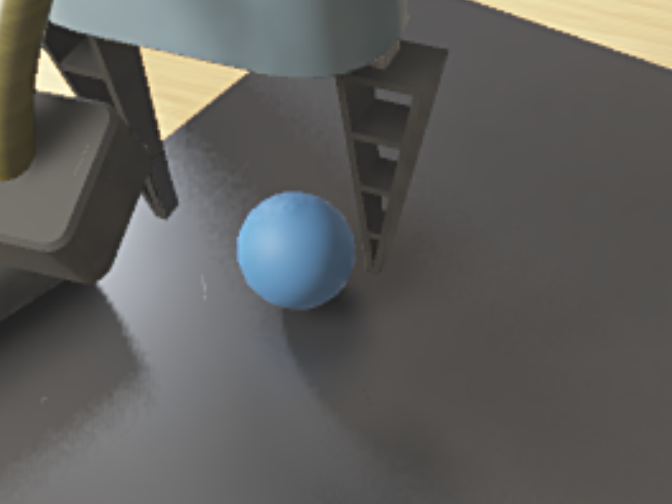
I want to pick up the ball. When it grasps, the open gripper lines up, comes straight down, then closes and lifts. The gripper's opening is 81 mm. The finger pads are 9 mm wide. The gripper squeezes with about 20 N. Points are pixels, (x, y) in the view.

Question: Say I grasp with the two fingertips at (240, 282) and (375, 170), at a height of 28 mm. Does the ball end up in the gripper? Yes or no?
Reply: Yes
